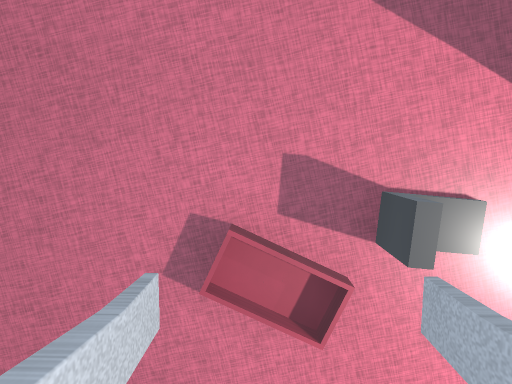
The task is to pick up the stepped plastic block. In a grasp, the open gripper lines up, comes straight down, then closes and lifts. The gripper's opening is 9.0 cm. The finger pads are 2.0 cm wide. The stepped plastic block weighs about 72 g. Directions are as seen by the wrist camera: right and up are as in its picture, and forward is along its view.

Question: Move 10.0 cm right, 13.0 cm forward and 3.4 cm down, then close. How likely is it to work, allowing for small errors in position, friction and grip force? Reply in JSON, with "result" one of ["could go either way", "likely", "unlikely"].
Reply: {"result": "unlikely"}

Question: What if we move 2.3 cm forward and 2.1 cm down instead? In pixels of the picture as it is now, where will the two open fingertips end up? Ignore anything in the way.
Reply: [175, 333] and [394, 336]

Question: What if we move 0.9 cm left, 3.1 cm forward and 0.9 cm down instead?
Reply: [159, 298] and [366, 301]

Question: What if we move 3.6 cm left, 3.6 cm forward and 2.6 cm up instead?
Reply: [103, 216] and [303, 218]

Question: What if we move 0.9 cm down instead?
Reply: [159, 328] and [422, 332]
